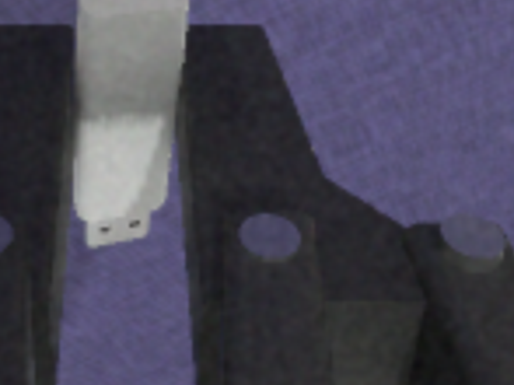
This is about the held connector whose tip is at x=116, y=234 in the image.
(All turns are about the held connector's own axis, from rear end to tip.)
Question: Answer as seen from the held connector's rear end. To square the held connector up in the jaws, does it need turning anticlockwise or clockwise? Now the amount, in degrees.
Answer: 14.9° clockwise
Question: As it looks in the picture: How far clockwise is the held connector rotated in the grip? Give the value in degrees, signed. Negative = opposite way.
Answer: -14.9
